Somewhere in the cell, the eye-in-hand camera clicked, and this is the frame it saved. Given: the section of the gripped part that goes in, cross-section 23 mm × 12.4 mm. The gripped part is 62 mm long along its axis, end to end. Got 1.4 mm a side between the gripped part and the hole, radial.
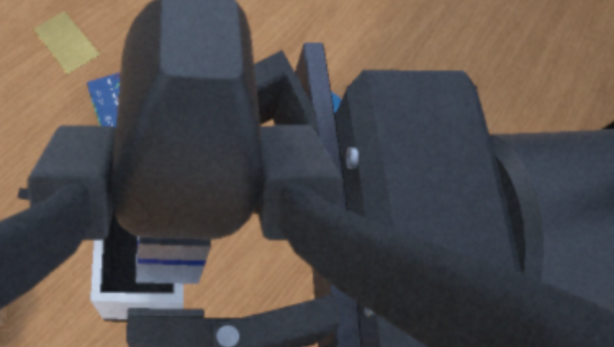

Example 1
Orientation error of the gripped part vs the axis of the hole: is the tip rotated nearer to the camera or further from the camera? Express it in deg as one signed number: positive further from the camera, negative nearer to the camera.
-4

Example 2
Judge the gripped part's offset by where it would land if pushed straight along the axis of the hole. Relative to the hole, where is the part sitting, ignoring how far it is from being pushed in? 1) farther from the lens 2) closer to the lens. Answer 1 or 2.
2

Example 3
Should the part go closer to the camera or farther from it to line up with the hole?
Farther

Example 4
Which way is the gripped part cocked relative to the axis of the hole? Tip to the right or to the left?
left

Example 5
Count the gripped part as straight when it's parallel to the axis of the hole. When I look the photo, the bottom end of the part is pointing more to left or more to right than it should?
left

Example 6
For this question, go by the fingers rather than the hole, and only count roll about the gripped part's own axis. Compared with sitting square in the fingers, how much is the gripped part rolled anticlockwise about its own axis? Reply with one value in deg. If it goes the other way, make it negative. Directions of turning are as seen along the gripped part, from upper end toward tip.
0

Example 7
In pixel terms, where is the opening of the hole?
(138,234)

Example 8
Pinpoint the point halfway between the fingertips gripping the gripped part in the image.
(185,154)

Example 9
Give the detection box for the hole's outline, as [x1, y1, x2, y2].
[99, 179, 175, 294]

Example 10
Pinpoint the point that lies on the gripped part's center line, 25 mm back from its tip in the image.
(177,175)

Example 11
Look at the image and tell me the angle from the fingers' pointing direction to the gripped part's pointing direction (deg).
53 deg

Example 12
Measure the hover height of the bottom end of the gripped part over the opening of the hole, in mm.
1.6 mm

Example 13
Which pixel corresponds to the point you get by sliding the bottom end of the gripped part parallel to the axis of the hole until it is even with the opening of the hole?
(167,235)

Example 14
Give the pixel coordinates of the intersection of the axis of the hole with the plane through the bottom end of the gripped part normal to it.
(138,232)

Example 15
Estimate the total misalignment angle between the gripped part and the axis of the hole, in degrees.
7 deg
